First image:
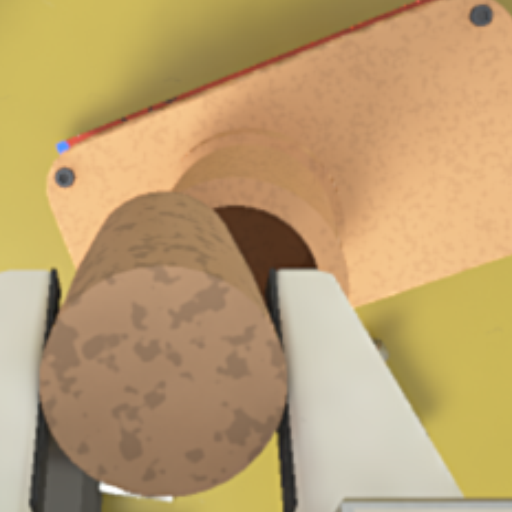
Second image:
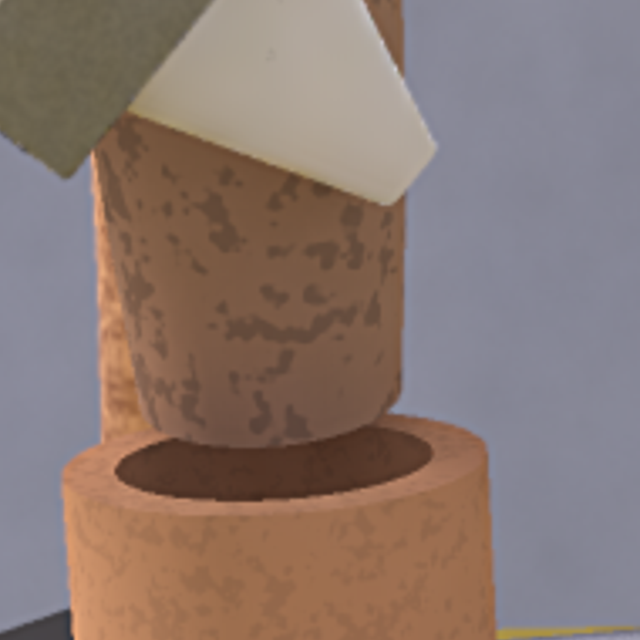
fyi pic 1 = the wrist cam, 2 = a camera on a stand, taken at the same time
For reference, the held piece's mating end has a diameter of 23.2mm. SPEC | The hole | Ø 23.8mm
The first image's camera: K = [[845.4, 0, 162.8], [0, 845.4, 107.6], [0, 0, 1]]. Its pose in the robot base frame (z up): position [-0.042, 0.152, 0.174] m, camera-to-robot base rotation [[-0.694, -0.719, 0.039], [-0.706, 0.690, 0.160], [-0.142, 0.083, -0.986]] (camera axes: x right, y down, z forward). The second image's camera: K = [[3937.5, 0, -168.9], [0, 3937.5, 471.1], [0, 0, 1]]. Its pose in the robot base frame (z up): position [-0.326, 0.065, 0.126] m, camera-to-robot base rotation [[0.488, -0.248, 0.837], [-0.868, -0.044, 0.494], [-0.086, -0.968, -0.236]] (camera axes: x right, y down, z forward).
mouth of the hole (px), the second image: (273,460)
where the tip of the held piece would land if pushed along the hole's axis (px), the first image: (165,255)
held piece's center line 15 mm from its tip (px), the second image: (255,213)
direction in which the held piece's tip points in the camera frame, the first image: [0.00, -0.16, 0.99]
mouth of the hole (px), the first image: (236,286)
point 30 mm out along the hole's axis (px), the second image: (249,62)
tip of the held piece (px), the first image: (163,260)
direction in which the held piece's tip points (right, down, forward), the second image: [0.12, 0.92, 0.38]
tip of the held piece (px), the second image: (270,395)
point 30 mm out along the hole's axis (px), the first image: (221,367)
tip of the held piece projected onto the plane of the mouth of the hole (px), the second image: (272,425)
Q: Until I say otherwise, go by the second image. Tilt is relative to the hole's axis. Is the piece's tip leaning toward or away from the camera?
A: It's leaning away from the camera.
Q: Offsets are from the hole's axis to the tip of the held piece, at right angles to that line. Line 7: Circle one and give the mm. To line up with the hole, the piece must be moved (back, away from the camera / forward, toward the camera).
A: Forward, toward the camera, 11.1 mm
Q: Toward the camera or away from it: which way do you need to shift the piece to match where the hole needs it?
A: Toward
